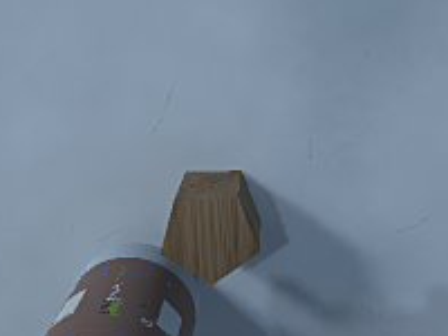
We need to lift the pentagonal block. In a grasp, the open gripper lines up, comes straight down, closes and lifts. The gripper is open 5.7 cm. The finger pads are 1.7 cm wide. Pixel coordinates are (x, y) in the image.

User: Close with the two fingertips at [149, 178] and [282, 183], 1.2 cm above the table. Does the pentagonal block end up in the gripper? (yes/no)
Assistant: yes
